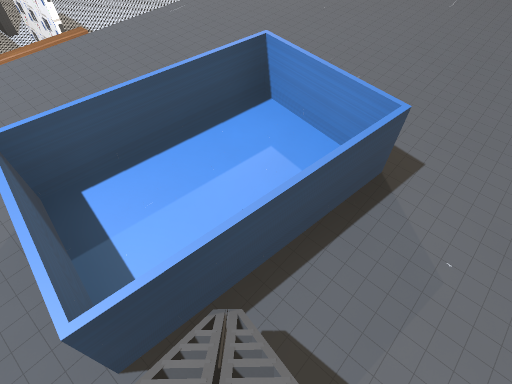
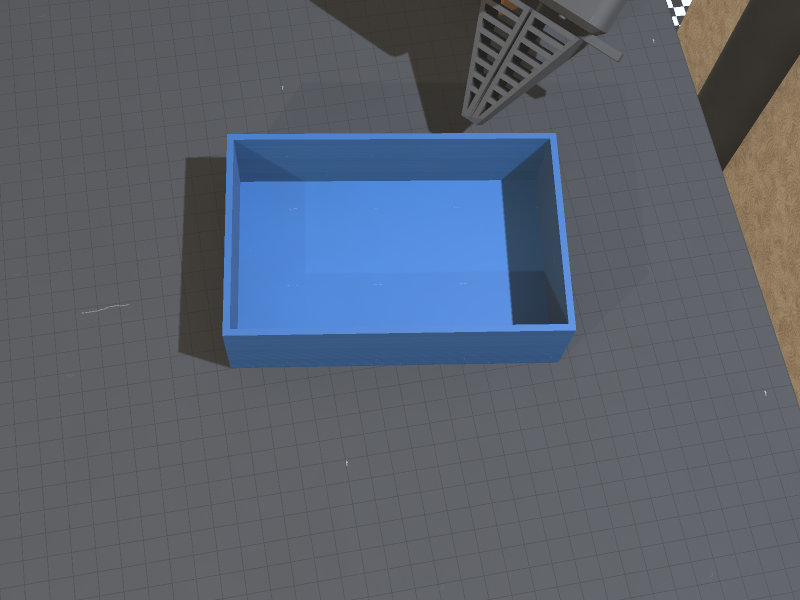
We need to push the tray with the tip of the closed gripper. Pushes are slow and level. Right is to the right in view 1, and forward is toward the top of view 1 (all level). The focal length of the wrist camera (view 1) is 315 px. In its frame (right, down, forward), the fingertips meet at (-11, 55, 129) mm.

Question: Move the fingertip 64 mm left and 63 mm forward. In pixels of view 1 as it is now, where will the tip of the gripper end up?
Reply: (115, 203)

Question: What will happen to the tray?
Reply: It slides, and turns clockwise by about 25° (seen from above).
